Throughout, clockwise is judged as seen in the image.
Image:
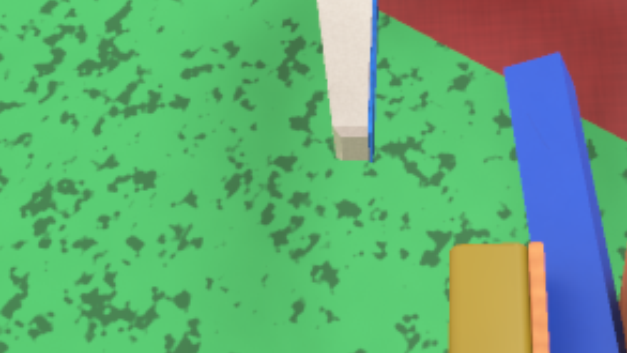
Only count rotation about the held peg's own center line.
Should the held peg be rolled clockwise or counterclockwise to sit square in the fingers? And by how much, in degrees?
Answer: Clockwise, 17°
